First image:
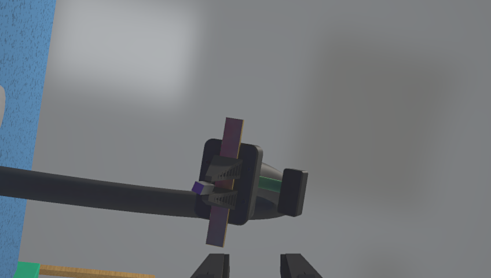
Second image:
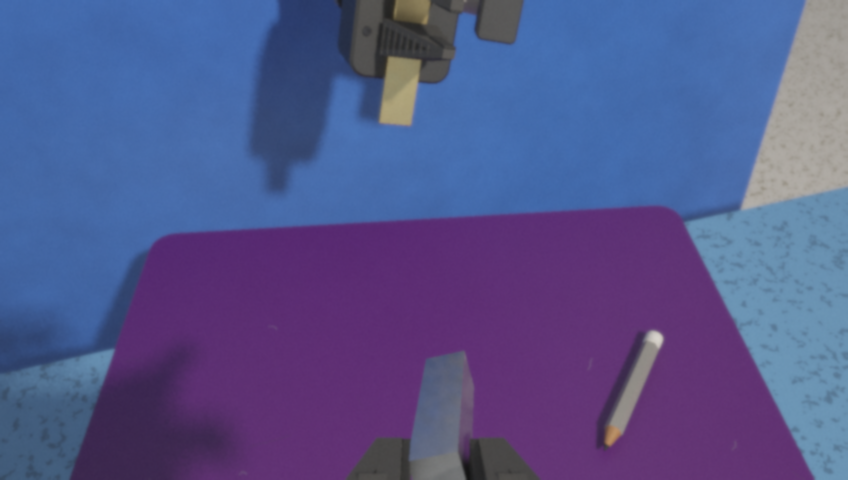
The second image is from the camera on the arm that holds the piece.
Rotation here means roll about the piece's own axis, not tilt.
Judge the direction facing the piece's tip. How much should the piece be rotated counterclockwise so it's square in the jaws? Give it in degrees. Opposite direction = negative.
15
